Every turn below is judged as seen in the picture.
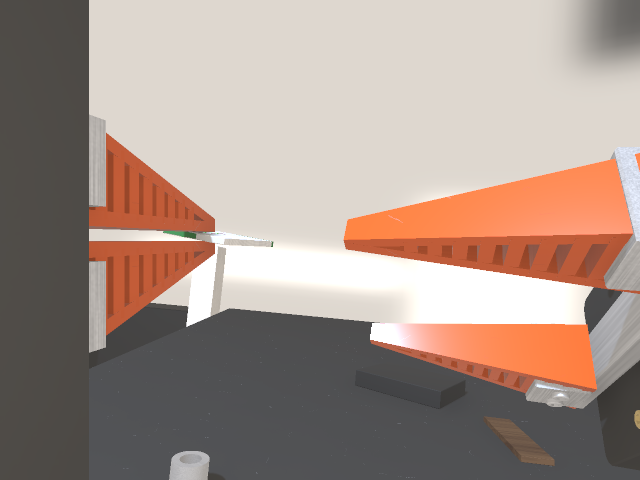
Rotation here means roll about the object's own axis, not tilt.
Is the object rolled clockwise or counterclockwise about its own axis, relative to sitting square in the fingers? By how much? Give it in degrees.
9° clockwise
